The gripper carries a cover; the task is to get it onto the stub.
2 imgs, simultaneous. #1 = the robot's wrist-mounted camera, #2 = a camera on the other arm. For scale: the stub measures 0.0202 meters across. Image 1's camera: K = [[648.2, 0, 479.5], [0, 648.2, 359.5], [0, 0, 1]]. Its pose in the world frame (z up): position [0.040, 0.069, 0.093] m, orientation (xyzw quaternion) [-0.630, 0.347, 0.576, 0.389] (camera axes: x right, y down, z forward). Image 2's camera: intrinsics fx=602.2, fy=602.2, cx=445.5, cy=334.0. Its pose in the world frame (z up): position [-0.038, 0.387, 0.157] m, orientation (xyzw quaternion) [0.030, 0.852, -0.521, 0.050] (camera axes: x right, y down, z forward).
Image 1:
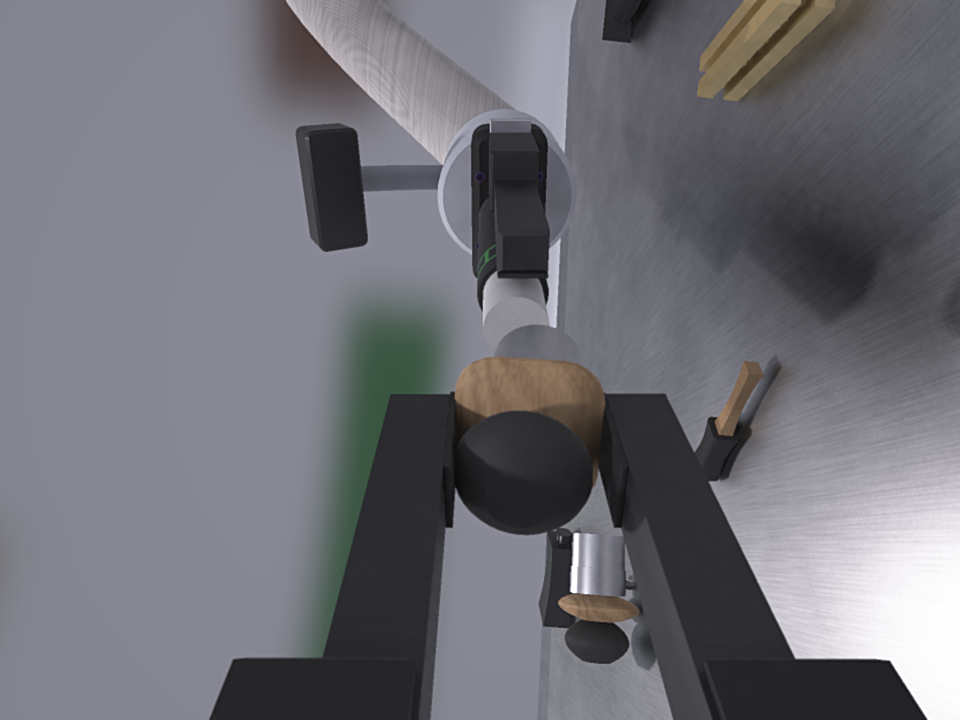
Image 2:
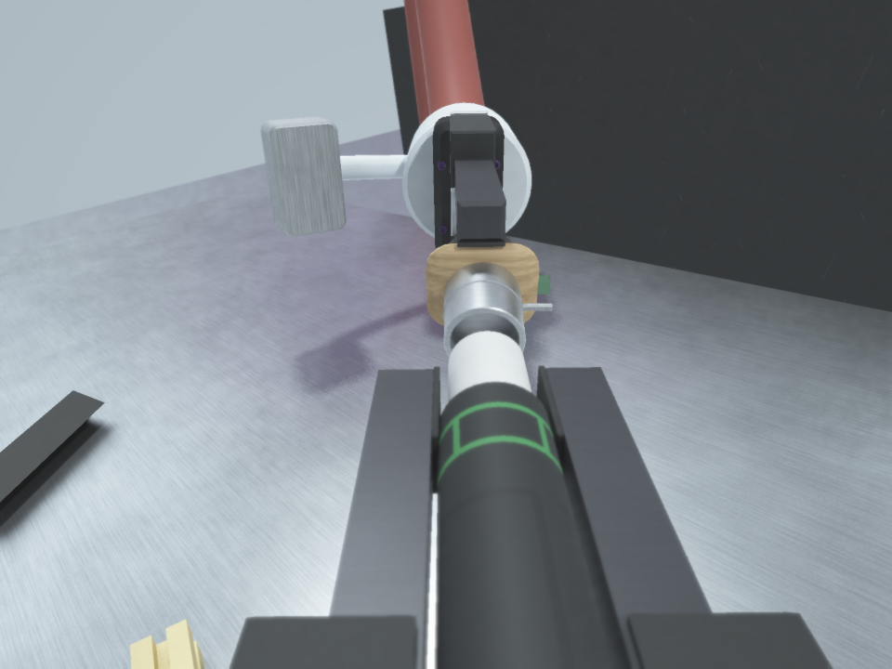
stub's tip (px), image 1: [516, 328]
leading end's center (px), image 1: [537, 365]
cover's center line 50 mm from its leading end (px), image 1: [520, 482]
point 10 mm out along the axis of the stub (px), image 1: [517, 342]
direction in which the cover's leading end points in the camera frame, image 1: [0.15, -0.47, 0.87]
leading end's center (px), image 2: [484, 342]
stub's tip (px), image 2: [486, 365]
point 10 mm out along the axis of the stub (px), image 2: [484, 347]
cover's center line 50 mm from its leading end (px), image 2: [480, 263]
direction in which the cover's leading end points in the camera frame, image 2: [-0.02, 0.57, -0.82]
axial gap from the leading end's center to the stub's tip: 22.4 mm
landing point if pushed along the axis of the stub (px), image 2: [489, 380]
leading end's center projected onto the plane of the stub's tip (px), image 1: [532, 331]

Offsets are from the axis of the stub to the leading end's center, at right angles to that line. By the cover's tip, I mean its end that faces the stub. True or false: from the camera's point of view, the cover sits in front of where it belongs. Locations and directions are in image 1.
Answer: False

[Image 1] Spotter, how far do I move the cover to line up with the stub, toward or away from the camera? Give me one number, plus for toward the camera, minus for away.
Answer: +1.6 mm

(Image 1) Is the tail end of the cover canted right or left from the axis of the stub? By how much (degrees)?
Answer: left, 8.2°

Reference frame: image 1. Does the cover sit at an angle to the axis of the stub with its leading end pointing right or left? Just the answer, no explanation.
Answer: right

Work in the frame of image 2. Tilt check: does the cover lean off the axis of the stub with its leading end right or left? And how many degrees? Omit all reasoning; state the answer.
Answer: left, 2.3°

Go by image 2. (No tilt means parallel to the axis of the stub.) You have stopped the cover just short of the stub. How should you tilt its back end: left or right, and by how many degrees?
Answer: Left, 2.3°
